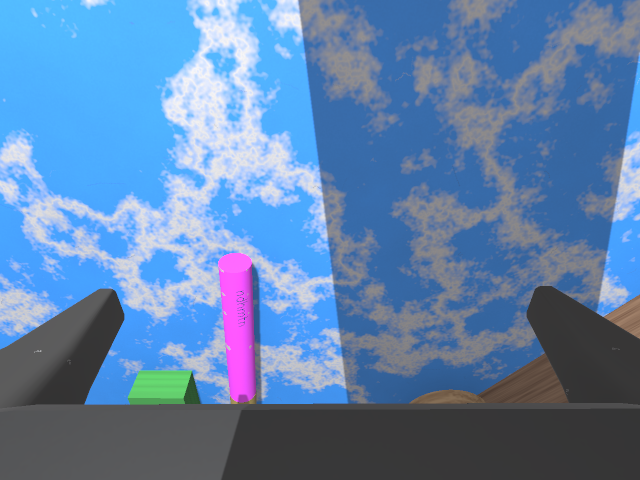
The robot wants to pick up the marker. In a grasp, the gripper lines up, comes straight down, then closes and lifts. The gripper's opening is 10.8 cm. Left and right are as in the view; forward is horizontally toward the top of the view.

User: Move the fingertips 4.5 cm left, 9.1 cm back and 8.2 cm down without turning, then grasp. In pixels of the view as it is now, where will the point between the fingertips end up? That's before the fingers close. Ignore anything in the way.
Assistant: [240, 321]

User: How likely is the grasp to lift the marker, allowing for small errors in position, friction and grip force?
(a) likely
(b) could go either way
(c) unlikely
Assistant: a

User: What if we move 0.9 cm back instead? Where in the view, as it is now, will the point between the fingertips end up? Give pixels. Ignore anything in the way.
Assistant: [324, 327]

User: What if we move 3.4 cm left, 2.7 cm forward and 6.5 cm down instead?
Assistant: [229, 119]

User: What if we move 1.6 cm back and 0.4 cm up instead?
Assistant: [324, 355]

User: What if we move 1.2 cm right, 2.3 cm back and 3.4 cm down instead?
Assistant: [357, 285]

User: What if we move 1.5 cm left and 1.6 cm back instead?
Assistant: [270, 344]

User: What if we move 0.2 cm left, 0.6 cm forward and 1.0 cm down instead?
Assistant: [318, 261]

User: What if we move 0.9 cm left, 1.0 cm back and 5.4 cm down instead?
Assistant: [301, 224]

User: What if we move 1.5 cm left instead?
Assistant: [267, 301]
